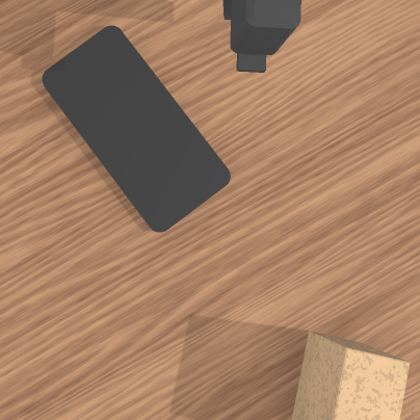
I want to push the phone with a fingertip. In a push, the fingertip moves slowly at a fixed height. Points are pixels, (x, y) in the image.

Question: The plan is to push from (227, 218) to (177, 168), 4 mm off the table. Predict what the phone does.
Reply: It slides along with almost no turn.
